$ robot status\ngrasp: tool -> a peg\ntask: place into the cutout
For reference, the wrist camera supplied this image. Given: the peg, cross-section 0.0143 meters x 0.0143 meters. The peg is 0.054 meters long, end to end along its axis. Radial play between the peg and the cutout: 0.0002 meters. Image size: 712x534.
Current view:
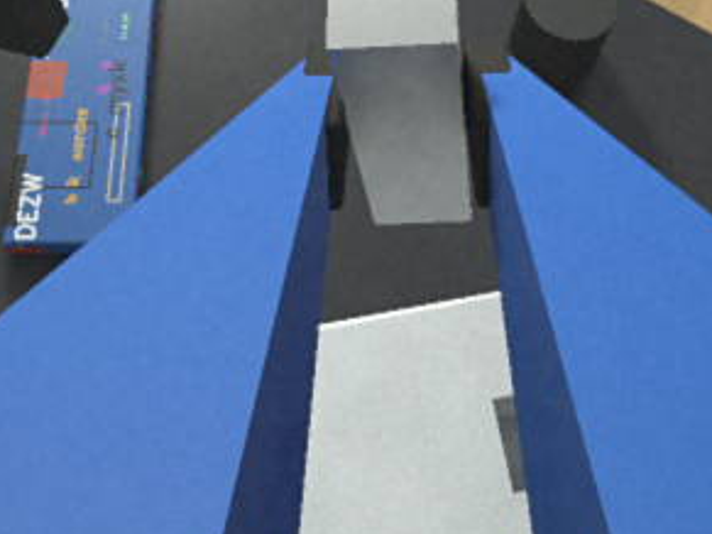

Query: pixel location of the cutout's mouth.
(546, 436)

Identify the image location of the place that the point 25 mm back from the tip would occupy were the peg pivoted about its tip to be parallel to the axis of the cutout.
(422, 102)

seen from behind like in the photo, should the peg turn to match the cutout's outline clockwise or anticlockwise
anticlockwise

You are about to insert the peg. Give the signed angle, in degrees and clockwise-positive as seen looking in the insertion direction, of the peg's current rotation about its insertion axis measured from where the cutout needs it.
+10°

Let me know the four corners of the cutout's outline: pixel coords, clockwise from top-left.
(491, 399), (577, 382), (602, 475), (513, 493)

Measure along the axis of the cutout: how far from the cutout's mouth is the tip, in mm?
Can't tell exactly when looking along the axis: about 32 to 52 mm. A look from the side would settle it.

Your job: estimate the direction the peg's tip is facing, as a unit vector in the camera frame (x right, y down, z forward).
[0.09, 0.54, 0.84]

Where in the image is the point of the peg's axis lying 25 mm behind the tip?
(409, 104)

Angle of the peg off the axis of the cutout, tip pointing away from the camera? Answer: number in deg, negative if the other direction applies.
1

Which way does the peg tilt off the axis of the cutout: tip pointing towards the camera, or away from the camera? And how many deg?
1° away

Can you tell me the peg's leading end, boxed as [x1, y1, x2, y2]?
[375, 132, 471, 224]

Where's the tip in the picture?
(421, 177)

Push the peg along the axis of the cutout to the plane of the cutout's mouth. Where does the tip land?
(421, 257)

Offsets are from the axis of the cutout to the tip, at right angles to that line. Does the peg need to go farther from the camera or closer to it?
Closer to the camera, by 25.3 mm.

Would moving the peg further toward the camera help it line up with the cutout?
Yes

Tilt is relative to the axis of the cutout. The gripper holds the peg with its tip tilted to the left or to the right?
The tip is tilted to the right.

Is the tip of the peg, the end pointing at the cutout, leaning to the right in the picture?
Yes
